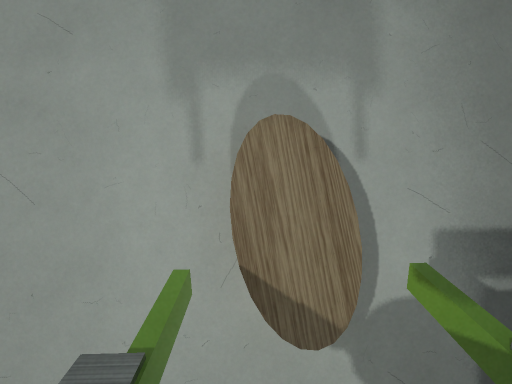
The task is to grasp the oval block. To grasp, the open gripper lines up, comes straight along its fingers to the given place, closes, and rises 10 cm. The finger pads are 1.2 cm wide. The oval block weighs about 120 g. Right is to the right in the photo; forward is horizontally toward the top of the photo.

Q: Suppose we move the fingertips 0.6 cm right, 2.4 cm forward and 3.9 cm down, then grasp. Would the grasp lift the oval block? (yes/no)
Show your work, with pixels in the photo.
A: Open fingertips: [217, 224] and [377, 220]
Their height above the table: 1.5 cm
Way in: clear.
The fingers overlap it by 1.7 cm from their tips.
Width at the pads: 6.9 cm
Once gripped, the pads press on it head-on.
Weight: about 120 g
Center of mass: [291, 226]
The pads can hold that.
Answer: yes
